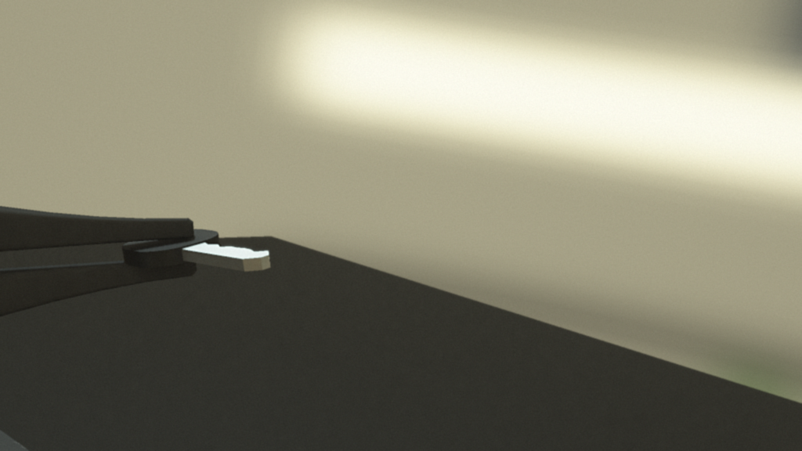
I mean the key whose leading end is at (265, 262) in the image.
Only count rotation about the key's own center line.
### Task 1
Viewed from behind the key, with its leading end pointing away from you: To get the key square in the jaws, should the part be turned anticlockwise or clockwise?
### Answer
anticlockwise
